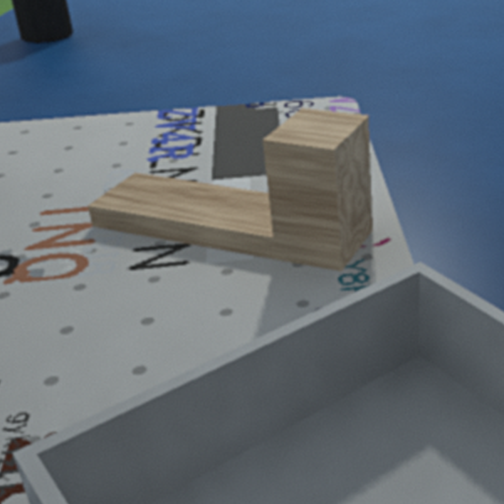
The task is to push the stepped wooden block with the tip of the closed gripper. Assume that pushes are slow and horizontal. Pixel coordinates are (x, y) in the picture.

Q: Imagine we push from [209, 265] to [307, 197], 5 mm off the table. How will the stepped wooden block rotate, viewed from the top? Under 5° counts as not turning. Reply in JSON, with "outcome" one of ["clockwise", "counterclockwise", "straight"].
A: {"outcome": "clockwise"}
